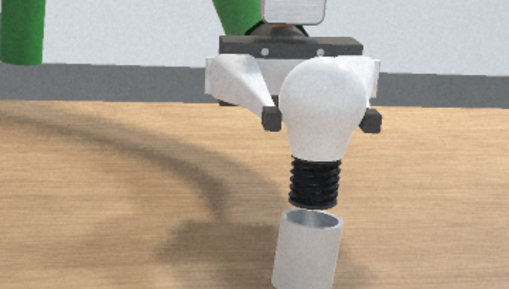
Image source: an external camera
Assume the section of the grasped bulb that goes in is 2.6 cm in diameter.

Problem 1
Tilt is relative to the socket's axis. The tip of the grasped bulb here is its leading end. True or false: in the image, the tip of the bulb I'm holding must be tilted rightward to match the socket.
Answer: False
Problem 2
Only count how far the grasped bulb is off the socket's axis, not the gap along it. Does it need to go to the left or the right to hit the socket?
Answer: right
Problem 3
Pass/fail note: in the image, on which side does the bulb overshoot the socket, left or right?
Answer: Left
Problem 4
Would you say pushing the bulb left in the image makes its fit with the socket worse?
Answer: Yes
